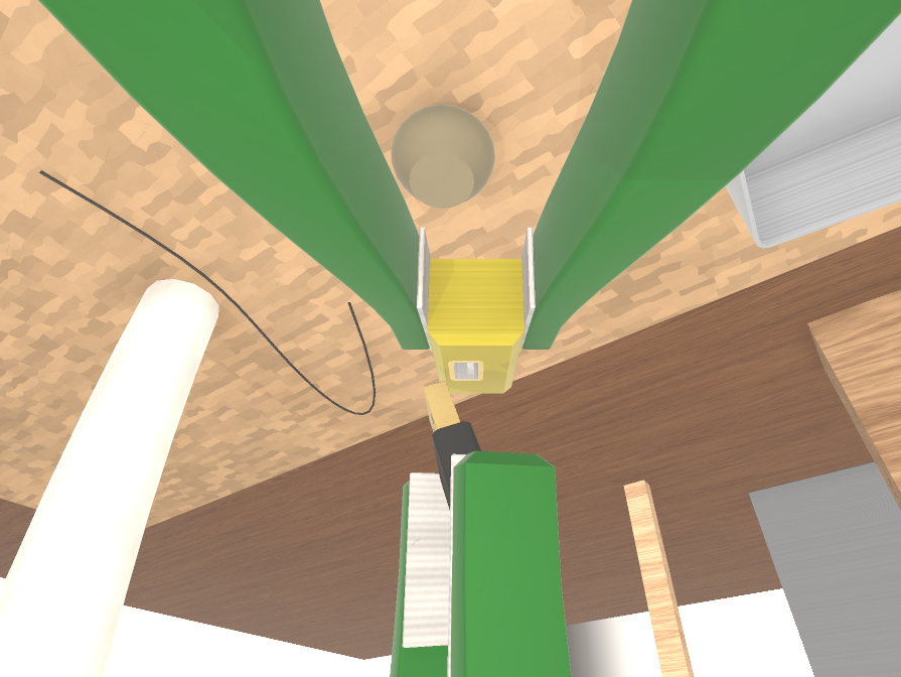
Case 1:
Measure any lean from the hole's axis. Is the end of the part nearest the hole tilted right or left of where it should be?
left

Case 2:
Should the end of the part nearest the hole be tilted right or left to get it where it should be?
right

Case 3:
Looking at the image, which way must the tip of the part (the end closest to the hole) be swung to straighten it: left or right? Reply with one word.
right

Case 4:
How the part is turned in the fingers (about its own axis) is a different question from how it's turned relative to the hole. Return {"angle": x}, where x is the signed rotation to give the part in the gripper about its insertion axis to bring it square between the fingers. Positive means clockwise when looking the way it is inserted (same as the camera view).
{"angle": 16}

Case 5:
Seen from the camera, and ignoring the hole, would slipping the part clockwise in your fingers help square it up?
Yes

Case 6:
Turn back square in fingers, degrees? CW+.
+16°

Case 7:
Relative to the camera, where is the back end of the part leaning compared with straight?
Toward the camera

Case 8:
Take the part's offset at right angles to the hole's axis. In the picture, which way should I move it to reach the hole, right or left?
right
